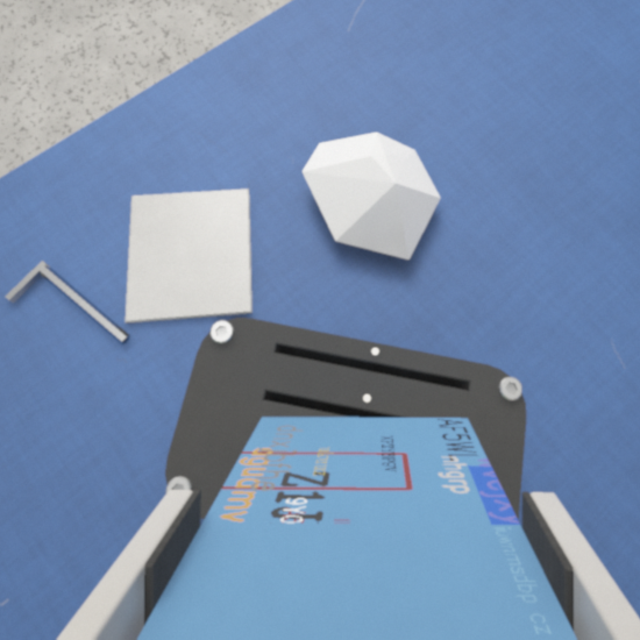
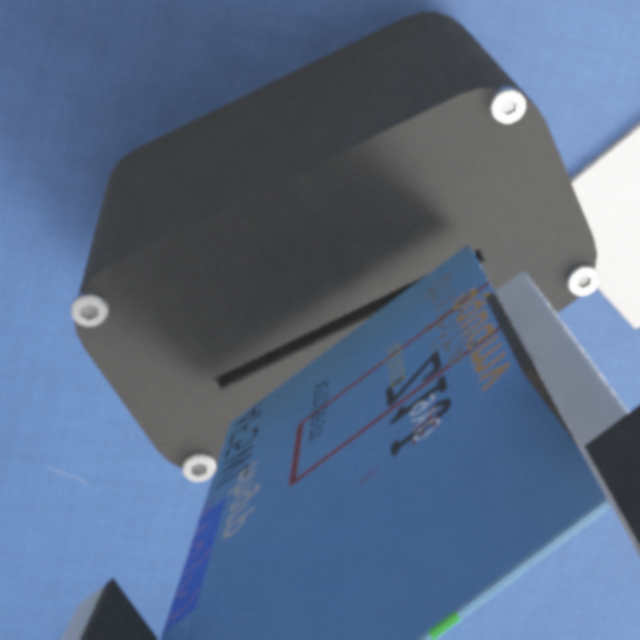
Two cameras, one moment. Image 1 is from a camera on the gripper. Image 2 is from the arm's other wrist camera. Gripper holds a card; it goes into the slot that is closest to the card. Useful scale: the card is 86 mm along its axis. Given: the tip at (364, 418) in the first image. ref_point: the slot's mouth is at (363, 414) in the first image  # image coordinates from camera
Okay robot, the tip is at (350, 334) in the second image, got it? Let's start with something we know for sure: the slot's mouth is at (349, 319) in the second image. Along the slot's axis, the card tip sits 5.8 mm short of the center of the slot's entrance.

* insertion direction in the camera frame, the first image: [-0.06, 0.35, 0.93]
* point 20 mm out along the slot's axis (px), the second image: (366, 394)
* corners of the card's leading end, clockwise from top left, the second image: (236, 417), (461, 248), (464, 252), (239, 421)
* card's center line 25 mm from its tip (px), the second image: (349, 391)
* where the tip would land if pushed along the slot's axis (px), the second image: (346, 315)
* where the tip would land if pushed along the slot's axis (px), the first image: (363, 419)

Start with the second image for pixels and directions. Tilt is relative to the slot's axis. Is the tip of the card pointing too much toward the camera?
No

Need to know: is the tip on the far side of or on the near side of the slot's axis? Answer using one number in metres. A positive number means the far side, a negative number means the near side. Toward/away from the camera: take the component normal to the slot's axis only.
-0.0012

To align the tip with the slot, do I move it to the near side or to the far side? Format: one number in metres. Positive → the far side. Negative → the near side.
+0.0012

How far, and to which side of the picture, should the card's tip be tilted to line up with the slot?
5° to the left

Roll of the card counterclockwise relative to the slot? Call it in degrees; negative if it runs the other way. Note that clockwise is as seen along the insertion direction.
+11
